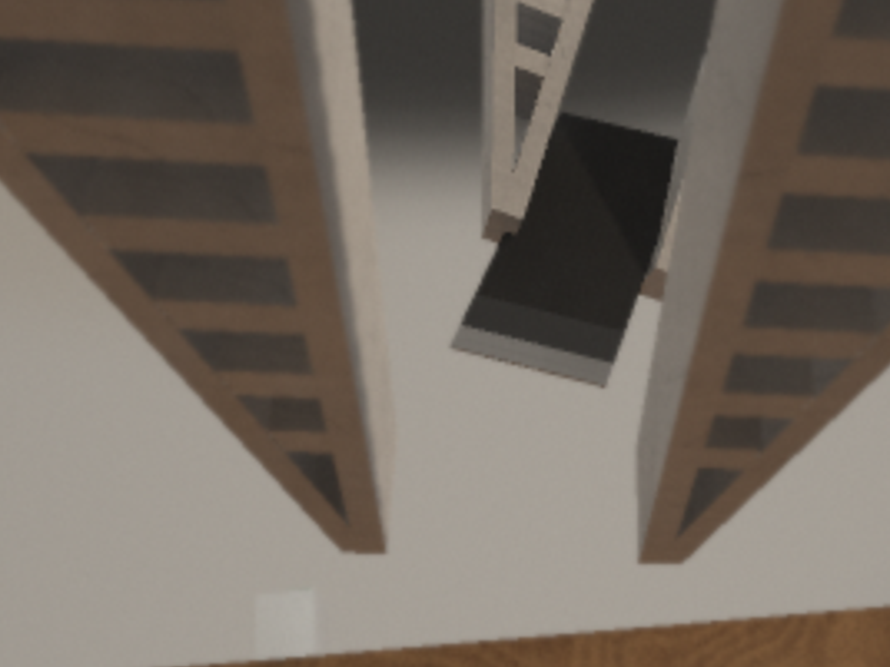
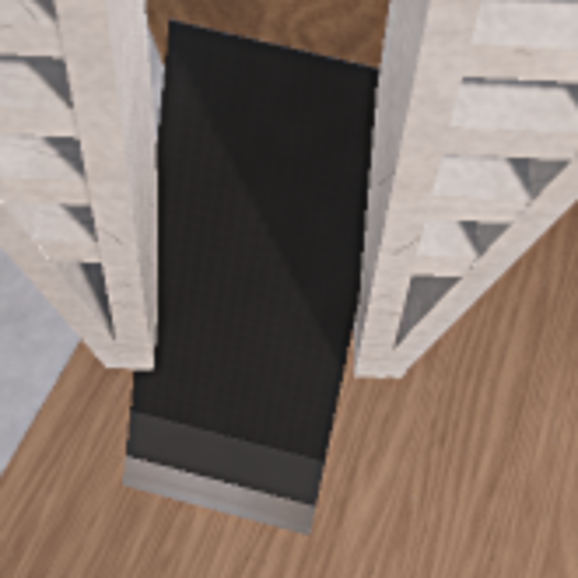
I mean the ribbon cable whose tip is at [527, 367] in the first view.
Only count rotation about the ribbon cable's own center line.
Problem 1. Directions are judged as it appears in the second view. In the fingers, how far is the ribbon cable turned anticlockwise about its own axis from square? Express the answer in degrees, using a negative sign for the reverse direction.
-13.7

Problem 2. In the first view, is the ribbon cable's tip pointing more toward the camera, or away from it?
toward

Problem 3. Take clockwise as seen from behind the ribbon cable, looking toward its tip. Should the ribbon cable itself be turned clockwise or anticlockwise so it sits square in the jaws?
anticlockwise

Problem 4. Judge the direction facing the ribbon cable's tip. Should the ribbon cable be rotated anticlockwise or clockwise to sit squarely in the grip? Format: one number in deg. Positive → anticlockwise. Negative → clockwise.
-13.7

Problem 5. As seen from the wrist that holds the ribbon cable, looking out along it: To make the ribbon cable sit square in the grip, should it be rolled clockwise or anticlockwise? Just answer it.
anticlockwise
